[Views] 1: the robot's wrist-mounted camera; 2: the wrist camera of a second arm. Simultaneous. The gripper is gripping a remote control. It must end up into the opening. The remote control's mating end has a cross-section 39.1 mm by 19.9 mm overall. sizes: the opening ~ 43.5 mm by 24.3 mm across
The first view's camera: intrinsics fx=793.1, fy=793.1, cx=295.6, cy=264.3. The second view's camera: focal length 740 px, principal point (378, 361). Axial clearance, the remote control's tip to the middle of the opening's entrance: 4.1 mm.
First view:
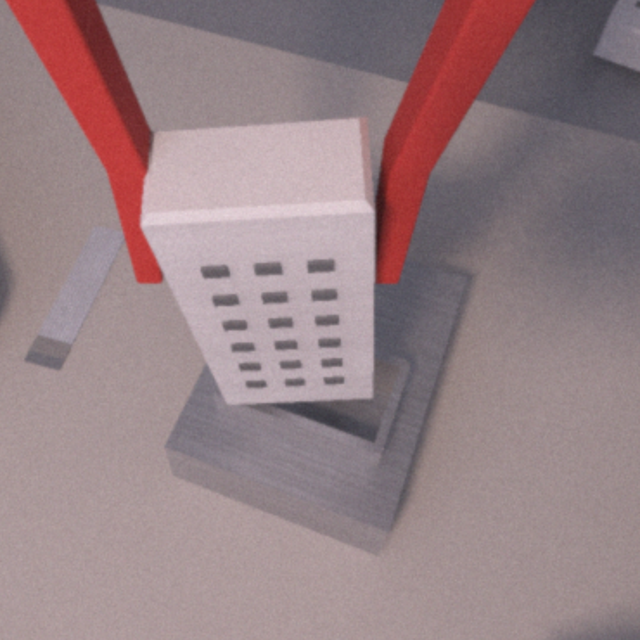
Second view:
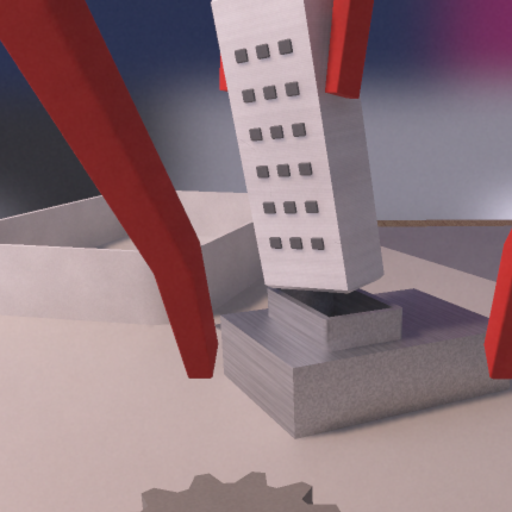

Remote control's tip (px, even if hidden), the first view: (299, 368)
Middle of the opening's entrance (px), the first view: (313, 377)
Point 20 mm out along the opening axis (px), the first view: (316, 342)
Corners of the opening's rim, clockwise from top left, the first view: (257, 317), (400, 366), (374, 443), (224, 388)
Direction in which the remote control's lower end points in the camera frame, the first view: [0.08, 0.48, 0.87]
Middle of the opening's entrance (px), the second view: (331, 297)
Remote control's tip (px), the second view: (324, 283)
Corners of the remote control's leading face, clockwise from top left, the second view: (271, 287), (303, 275), (378, 279), (348, 293)
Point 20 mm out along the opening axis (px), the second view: (331, 240)
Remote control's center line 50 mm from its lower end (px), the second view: (300, 137)
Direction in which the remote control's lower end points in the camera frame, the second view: [0.13, 0.93, 0.34]
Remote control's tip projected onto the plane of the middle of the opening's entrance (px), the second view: (324, 294)
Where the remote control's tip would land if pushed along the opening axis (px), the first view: (298, 375)
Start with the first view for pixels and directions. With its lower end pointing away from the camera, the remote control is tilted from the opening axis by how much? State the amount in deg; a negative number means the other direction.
6
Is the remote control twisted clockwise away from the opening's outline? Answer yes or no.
No
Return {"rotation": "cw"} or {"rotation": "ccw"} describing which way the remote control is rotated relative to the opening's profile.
{"rotation": "ccw"}
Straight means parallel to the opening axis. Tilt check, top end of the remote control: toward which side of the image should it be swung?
Right
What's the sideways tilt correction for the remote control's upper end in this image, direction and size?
Right, 6°
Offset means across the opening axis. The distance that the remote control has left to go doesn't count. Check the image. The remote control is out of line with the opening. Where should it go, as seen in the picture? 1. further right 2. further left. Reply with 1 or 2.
1
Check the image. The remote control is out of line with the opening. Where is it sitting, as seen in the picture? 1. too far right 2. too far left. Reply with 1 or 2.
2
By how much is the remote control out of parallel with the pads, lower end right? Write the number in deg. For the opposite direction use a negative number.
7
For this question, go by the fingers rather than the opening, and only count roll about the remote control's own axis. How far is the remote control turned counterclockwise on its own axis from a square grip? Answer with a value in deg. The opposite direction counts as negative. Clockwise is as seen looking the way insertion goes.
0
